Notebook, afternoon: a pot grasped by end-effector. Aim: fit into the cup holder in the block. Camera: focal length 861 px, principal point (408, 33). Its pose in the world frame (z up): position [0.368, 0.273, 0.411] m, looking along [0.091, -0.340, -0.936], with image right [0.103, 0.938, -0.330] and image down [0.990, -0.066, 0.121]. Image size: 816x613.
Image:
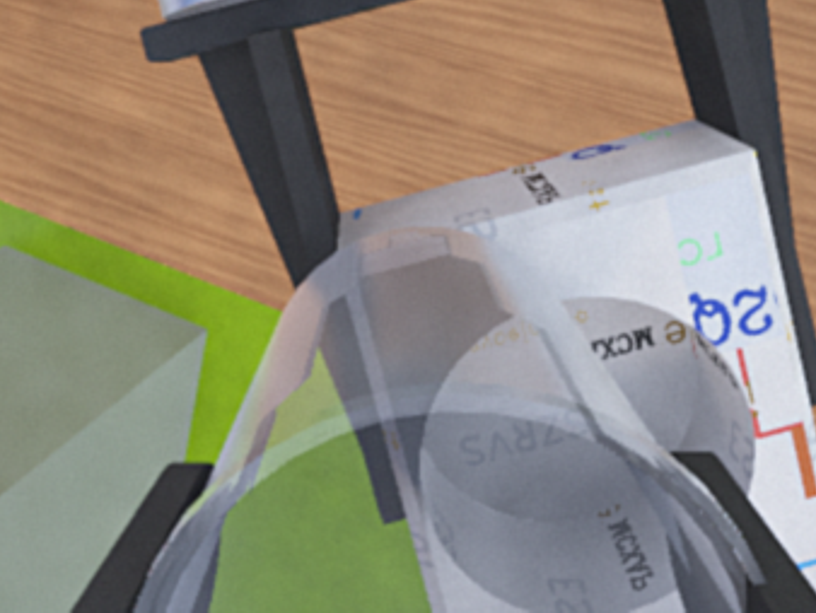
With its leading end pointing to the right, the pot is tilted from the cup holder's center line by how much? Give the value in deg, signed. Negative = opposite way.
1
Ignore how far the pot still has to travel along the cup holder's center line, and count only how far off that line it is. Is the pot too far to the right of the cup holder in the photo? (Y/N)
N
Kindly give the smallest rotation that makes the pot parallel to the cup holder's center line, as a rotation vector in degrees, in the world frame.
[-1, 1, 0]
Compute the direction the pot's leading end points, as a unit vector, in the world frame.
[0.01, -0.36, -0.93]
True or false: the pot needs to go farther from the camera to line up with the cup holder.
True
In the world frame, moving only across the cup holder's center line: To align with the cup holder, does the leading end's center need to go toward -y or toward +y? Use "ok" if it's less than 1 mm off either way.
+y
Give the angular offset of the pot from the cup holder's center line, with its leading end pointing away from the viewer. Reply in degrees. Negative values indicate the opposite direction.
1
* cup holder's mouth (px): (589, 460)
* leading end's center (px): (423, 379)
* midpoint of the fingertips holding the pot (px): (440, 499)
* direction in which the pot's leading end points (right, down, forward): [-0.03, -0.08, 1.00]
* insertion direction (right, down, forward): [-0.05, -0.09, 0.99]
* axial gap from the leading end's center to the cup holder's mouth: 3 mm
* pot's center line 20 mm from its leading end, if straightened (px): (434, 456)
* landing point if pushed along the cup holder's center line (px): (422, 370)
